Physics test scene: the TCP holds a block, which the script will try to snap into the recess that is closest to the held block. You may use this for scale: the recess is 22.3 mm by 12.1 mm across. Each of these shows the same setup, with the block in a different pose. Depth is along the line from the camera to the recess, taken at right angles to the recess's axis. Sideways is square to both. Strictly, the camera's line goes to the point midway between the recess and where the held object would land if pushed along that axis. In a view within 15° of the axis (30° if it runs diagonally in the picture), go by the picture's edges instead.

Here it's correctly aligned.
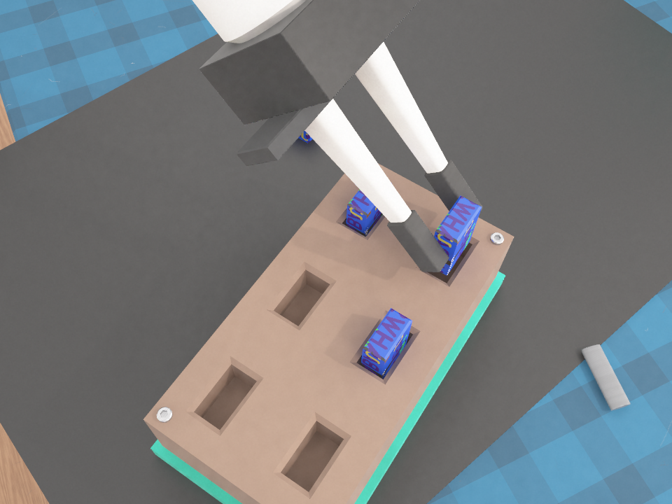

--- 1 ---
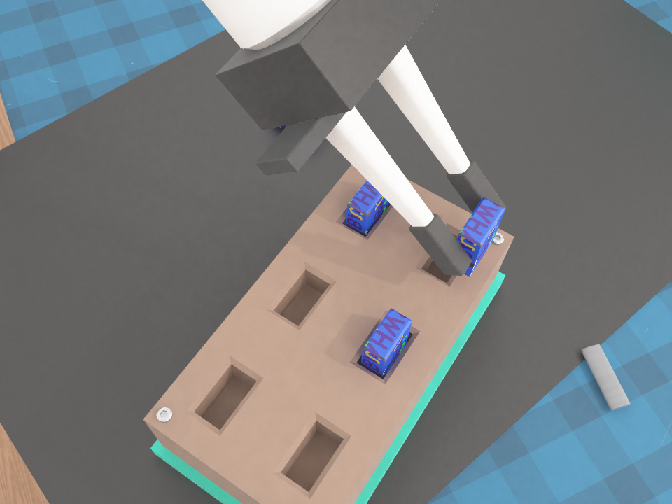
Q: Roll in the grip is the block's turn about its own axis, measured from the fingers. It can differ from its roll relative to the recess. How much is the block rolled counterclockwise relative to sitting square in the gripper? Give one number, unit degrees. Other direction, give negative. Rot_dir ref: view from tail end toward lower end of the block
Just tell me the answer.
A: 0

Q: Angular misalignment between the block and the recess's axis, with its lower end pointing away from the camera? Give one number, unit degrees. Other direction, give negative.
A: 3

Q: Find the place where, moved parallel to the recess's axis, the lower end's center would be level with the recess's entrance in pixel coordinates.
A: [468, 260]

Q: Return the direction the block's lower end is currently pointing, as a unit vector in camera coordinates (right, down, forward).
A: [0.00, 0.46, 0.89]

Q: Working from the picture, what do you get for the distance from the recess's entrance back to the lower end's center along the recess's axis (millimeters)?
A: 5 mm

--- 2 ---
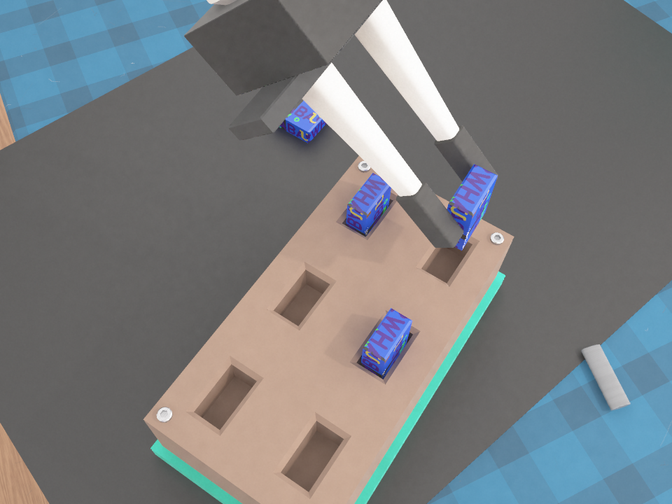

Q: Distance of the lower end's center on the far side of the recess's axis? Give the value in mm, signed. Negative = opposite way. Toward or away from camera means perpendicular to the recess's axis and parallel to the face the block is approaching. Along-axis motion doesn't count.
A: 0

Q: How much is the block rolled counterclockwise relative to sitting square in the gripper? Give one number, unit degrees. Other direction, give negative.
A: 0

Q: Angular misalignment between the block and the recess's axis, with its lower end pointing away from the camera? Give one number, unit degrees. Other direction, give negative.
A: 3

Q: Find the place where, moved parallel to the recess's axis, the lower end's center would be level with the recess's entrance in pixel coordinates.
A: [452, 256]

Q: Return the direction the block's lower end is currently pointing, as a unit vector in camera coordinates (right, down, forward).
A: [0.00, 0.47, 0.88]

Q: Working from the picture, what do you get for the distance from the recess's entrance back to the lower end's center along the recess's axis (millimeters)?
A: 23 mm

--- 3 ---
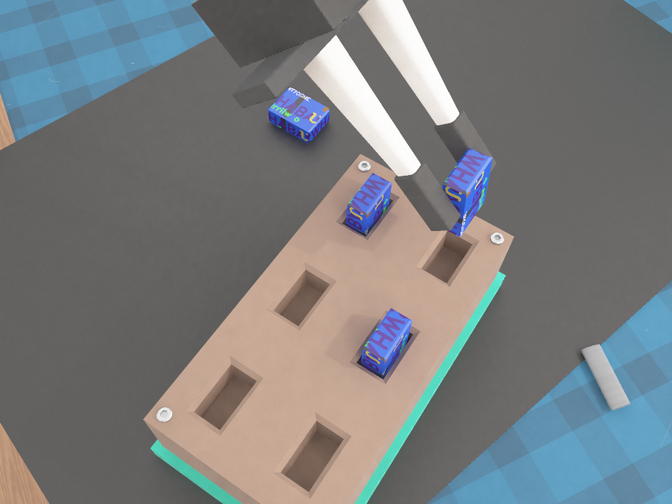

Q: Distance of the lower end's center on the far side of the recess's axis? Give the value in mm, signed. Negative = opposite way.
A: 3

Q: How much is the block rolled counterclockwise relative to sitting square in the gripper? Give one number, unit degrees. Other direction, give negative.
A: 0

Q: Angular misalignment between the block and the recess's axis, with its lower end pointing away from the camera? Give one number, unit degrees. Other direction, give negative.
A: -2

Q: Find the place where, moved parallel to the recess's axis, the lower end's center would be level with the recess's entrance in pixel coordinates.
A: [451, 247]

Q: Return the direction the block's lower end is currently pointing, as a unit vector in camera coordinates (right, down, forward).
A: [0.05, 0.55, 0.83]

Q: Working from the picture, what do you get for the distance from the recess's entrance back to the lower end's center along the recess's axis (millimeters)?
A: 25 mm

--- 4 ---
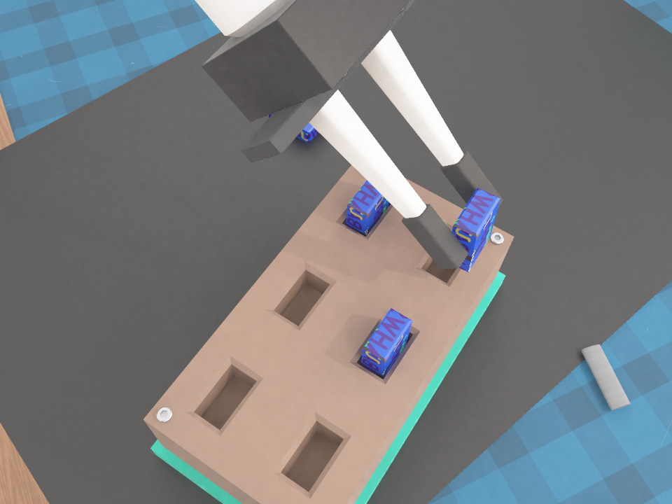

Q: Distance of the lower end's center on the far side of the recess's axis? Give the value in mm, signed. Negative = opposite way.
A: -2

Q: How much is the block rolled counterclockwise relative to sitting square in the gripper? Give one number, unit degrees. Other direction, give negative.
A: 2

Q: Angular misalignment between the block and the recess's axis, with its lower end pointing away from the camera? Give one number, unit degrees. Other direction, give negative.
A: 0

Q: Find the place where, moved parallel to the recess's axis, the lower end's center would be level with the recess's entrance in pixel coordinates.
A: [463, 263]

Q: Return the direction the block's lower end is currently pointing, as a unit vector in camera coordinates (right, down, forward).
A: [0.04, 0.52, 0.85]

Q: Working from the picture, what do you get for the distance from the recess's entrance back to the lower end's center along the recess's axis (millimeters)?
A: 12 mm
